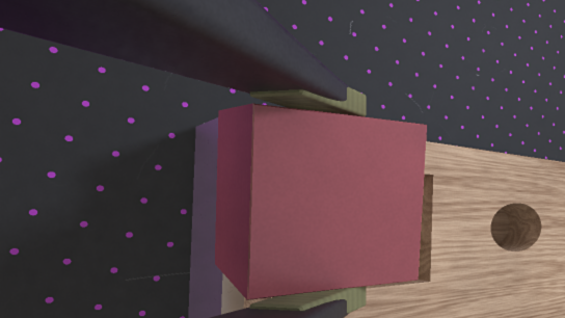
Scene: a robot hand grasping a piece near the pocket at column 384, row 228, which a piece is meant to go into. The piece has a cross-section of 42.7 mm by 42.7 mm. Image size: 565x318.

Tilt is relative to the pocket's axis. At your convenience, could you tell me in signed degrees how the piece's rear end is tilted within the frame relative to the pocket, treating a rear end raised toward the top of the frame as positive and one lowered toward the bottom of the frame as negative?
-6°
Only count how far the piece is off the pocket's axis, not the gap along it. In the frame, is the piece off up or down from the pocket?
up
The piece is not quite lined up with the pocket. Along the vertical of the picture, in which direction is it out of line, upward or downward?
Upward
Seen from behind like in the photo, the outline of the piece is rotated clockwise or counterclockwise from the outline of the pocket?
counterclockwise
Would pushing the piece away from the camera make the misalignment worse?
No
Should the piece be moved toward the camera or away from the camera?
away from the camera
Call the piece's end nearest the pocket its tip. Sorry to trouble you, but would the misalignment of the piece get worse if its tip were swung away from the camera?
Yes
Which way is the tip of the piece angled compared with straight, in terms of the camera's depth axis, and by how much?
Away from the camera, 5°
